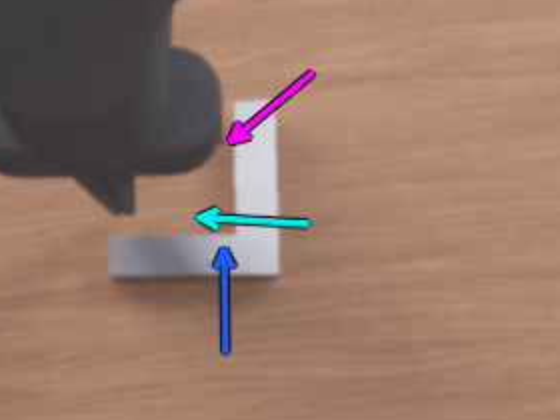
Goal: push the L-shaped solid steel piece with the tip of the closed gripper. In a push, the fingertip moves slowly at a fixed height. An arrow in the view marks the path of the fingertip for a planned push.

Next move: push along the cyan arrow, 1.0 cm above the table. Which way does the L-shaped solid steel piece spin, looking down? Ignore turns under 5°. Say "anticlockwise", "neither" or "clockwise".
neither
